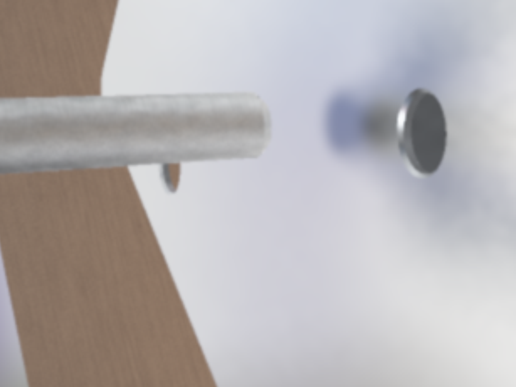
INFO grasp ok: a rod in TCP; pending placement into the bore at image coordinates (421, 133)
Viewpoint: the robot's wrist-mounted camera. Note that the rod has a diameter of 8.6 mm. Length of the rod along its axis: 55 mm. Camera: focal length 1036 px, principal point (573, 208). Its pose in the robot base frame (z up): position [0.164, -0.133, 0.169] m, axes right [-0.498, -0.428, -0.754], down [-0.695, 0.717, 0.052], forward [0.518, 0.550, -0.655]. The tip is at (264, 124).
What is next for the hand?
Tilt the rod's rear end 3° up in the image and 7° closer to the camera, pivoting on its tip. Shift the rod 1 mm down in the image and 25 mm closer to the camera. Then push it straight in.
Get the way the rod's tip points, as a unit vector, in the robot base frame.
[-0.06, -0.12, -0.99]
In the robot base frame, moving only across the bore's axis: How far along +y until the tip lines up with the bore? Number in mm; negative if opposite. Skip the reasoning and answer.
-15
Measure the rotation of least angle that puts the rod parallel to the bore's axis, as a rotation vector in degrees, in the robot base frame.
[7, -4, 0]
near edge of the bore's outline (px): (444, 133)
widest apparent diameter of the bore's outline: 82 px
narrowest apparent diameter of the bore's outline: 45 px
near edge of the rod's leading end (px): (271, 124)
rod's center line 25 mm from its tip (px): (54, 134)
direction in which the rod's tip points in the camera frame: [0.83, -0.09, 0.55]
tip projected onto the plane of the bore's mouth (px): (321, 124)
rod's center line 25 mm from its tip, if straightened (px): (60, 124)
